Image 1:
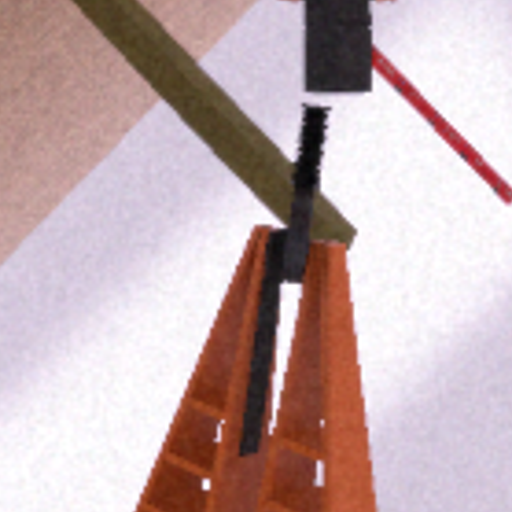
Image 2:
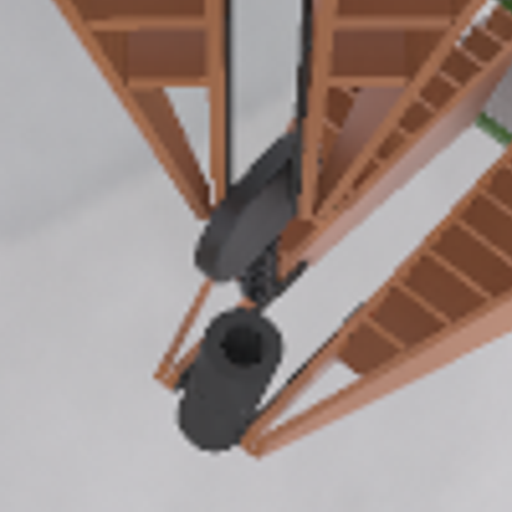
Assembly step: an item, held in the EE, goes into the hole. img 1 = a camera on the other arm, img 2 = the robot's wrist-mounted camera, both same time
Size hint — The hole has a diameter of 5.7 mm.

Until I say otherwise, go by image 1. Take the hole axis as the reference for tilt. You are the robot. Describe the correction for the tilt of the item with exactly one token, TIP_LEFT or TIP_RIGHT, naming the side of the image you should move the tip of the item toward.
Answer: TIP_LEFT

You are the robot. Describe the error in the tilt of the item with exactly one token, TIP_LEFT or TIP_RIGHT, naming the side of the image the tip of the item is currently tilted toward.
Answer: TIP_RIGHT

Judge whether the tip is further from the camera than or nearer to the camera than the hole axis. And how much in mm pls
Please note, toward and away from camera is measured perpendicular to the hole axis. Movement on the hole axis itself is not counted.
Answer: 6.4 mm nearer

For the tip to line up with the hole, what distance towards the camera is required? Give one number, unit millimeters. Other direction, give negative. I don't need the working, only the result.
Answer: -6.4

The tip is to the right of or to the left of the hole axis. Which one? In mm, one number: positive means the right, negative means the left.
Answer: -3.2
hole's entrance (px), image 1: x=338, y=90
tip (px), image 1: x=316, y=105
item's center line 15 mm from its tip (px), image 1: x=302, y=206
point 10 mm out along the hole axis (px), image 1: x=338, y=155
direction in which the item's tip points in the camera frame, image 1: [0.14, -0.99, 0.03]
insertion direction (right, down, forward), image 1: [0.00, -0.99, 0.14]
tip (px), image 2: x=258, y=285
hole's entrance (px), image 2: x=243, y=344
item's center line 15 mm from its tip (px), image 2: x=259, y=224
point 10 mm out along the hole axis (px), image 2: x=258, y=308
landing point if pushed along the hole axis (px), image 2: x=253, y=296
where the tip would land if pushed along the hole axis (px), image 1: x=316, y=85
